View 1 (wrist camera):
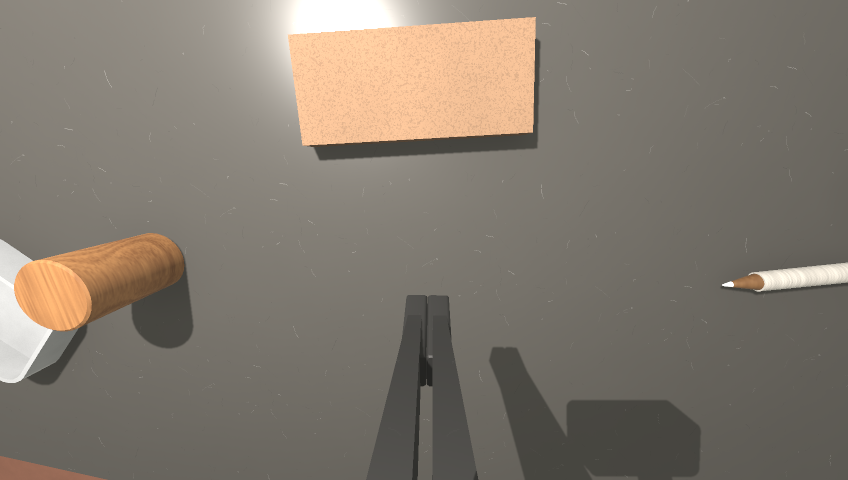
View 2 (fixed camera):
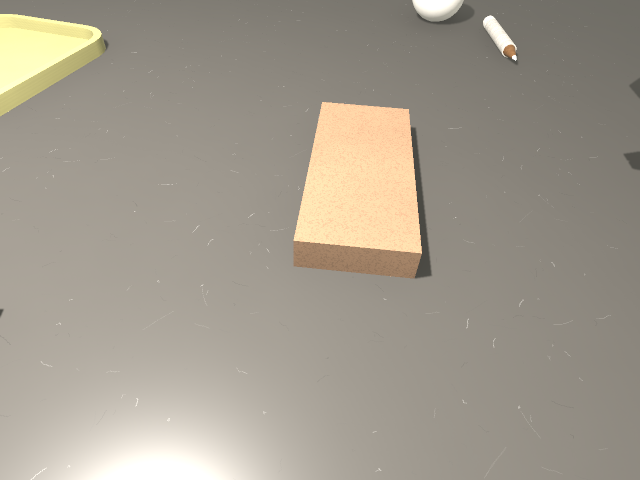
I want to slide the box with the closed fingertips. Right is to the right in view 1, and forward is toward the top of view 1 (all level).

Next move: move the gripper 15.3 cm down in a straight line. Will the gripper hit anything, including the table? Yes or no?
Yes
